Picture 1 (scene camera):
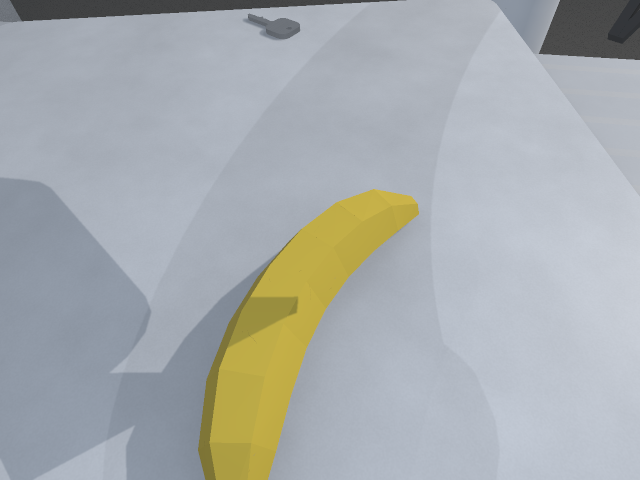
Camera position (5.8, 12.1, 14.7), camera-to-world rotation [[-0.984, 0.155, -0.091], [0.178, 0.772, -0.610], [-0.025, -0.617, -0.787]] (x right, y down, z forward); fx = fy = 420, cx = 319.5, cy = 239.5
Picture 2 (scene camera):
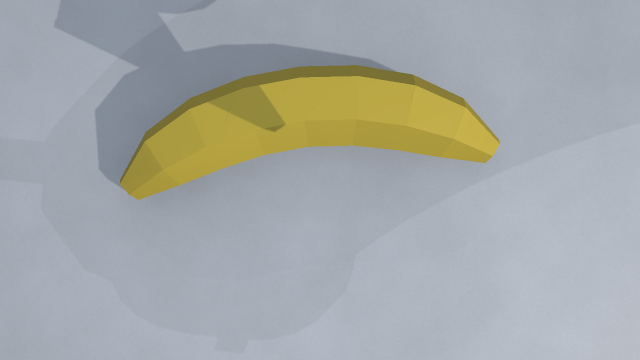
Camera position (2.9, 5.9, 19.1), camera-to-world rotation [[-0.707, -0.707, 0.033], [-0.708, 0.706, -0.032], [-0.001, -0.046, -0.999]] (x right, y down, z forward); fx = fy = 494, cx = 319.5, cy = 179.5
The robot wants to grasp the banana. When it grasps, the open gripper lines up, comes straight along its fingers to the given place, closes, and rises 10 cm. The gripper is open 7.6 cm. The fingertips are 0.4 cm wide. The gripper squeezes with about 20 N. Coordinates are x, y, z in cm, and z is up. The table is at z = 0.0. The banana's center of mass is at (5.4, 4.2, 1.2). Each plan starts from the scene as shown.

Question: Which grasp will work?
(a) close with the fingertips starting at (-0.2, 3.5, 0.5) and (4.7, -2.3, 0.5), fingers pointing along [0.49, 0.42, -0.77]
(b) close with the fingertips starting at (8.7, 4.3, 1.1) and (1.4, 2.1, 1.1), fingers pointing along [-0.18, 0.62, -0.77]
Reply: (a)

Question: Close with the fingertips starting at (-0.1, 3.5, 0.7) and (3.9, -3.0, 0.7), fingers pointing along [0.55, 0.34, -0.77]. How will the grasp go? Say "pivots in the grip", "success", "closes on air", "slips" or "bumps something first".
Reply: success
